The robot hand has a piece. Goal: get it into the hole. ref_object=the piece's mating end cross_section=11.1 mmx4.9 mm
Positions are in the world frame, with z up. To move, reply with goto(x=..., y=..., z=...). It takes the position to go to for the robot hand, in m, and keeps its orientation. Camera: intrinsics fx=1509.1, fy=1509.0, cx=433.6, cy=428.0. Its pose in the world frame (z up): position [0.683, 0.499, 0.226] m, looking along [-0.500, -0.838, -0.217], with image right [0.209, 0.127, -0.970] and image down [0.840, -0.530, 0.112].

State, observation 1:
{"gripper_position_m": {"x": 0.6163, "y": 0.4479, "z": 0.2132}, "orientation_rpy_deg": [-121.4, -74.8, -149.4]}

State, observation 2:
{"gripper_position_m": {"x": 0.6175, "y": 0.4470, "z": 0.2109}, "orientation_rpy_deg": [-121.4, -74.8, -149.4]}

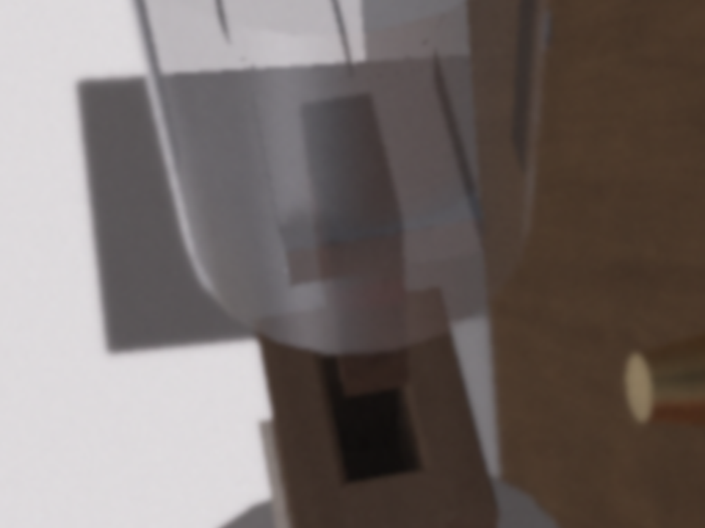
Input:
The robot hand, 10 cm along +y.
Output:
goto(x=0.6175, y=0.5470, z=0.2109)
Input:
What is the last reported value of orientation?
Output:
[-121.4, -74.8, -149.4]
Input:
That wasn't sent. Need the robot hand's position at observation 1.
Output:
{"x": 0.6163, "y": 0.4479, "z": 0.2132}
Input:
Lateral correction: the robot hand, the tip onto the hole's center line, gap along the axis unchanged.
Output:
goto(x=0.6174, y=0.4470, z=0.2108)
